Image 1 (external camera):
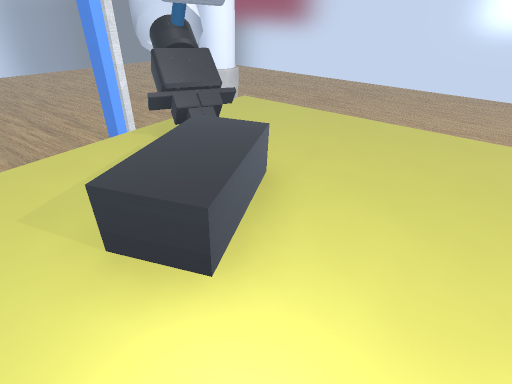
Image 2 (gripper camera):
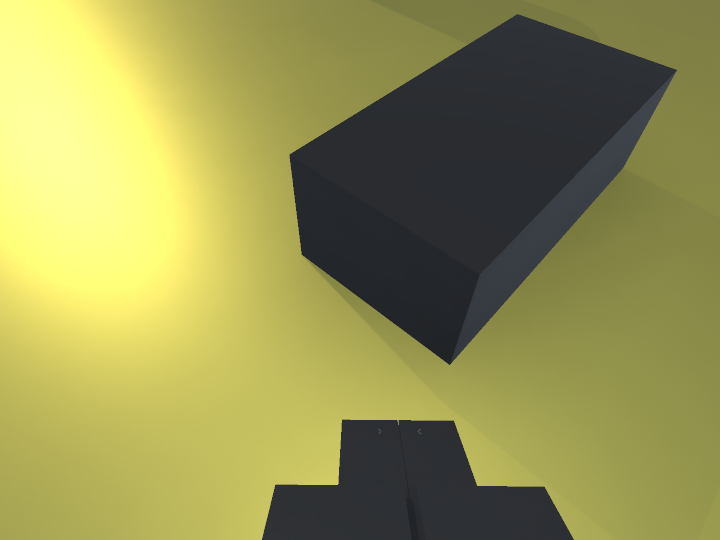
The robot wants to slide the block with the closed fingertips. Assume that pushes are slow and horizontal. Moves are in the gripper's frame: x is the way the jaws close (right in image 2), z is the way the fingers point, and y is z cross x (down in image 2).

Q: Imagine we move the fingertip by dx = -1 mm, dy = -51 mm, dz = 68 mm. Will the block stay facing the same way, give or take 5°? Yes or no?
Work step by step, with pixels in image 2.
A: The push goes from (396, 463) to (382, 211).
In image 2, it goes mostly up.
The center of mass is at (488, 162). Projected to the push's height, it's at (482, 185).
The push's line passes left of the center of mass.
Pushing up, left of the center of mass, turns it clockwise.
Answer: No

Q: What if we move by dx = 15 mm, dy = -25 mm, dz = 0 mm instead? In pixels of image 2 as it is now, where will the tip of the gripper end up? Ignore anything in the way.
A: (464, 365)

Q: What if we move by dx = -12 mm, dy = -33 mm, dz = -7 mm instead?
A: (347, 344)
